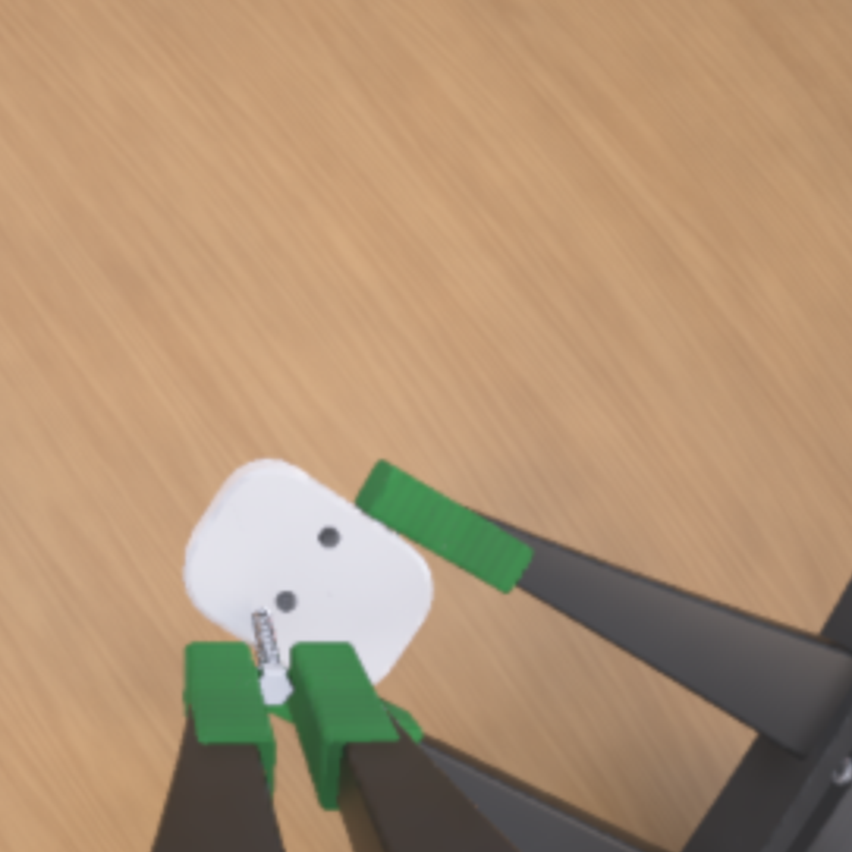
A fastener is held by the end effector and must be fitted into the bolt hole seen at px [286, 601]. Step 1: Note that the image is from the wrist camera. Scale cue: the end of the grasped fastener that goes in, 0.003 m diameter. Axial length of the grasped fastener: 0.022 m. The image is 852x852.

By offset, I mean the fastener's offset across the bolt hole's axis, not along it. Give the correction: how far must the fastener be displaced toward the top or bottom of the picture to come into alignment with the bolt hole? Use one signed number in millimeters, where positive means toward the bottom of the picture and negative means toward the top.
-2.1 mm
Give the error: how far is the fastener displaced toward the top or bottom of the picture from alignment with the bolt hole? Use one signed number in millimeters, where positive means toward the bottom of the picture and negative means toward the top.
+2.1 mm
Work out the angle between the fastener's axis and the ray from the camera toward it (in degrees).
24°
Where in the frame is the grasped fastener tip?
(261, 616)
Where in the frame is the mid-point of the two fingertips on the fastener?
(268, 674)
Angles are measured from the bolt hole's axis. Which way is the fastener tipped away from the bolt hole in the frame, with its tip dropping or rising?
rising
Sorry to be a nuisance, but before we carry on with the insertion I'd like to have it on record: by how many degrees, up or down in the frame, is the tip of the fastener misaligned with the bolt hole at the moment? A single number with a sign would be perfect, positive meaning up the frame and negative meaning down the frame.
+12°
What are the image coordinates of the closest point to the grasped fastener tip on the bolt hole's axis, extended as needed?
(286, 602)
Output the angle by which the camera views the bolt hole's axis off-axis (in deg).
12°
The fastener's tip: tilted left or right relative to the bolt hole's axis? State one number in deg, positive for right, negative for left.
-2
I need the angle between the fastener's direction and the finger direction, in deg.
4°
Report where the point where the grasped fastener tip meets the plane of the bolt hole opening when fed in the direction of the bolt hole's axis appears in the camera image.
(261, 616)
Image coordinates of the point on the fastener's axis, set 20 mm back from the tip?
(272, 680)
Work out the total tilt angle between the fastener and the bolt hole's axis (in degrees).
12°
